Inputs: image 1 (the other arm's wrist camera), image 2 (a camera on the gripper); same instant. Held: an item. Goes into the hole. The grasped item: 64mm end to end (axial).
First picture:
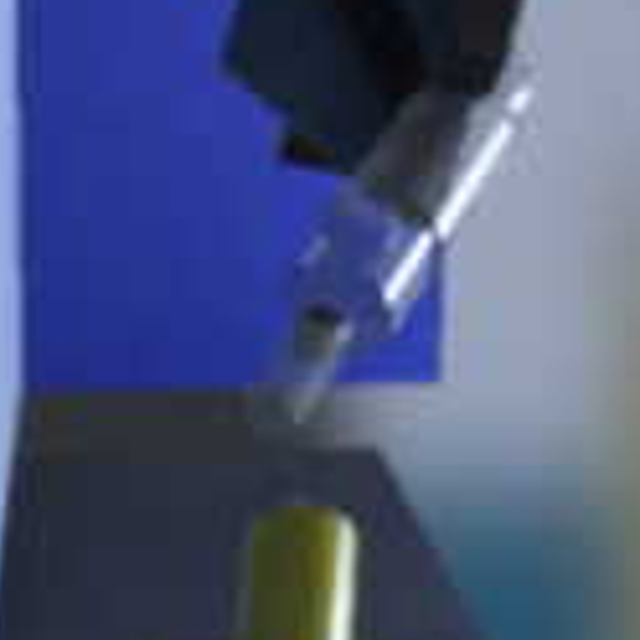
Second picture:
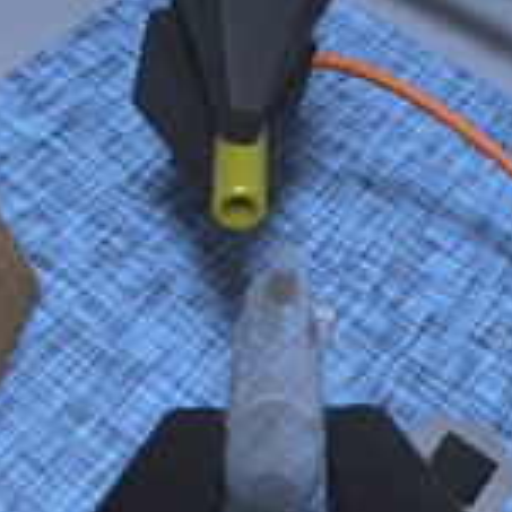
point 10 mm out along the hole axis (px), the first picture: (309, 442)
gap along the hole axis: 5.5 mm
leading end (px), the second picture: (282, 257)
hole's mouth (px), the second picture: (239, 210)
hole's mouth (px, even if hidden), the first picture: (302, 535)
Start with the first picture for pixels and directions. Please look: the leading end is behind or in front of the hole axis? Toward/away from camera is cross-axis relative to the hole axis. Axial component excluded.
in front
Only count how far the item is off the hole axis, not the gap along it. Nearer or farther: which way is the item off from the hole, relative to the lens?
Nearer
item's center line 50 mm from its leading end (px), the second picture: (273, 429)
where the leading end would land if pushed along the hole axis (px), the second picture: (282, 233)
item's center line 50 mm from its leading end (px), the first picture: (462, 125)
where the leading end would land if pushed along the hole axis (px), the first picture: (261, 469)
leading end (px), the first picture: (266, 416)
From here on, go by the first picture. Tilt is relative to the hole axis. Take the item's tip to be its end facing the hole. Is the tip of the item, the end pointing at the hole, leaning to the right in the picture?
No
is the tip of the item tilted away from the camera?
no
